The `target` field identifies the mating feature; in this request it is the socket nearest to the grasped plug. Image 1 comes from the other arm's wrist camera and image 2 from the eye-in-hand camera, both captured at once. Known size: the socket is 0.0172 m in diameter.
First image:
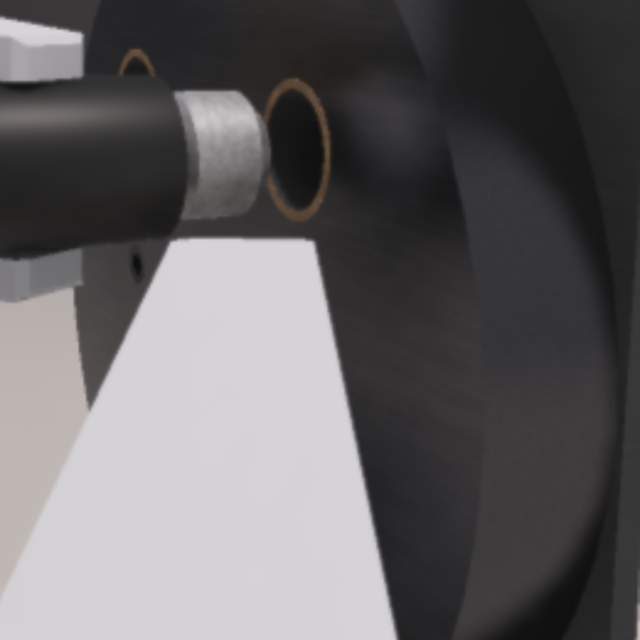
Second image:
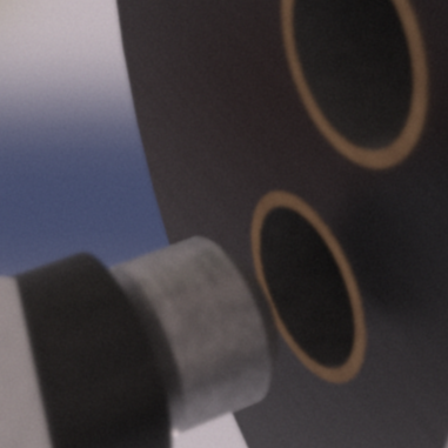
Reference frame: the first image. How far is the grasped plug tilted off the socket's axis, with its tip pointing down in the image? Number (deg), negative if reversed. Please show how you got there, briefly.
Tip at (250, 152)
30 mm back along its center line: (32, 163)
If it were straight, that would be at (32, 164)
The difference has a component of 0.5 px up in the image
At about 8.07 px/mm, that's 0.5 / 8.07 = 0.1 mm
Its tail end leans asin(0.1 / 30) = 0° that way
=> 0
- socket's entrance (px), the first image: (294, 150)
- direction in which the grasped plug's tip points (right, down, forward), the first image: [0.84, -0.06, 0.54]
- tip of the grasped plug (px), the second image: (246, 310)
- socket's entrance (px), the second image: (304, 287)
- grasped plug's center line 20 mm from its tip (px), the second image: (60, 382)
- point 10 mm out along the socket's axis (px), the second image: (217, 321)
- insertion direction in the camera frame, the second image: [0.90, -0.31, 0.30]
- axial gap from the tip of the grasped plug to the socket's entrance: 6.8 mm
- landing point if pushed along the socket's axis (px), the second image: (304, 288)
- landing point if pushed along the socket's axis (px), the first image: (294, 149)
